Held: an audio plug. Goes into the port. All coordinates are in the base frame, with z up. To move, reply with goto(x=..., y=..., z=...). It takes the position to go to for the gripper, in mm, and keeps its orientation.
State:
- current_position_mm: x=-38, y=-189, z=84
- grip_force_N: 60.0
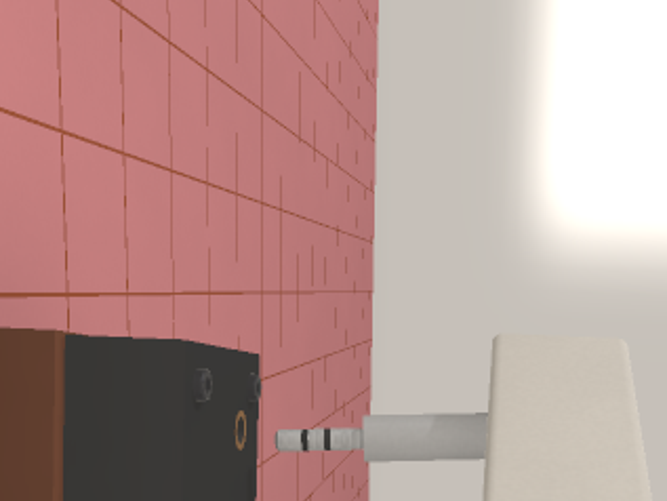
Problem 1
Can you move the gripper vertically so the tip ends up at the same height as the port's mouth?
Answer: goto(x=-38, y=-189, z=80)

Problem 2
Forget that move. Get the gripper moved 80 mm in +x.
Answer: goto(x=42, y=-189, z=84)

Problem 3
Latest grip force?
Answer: 60.0 N
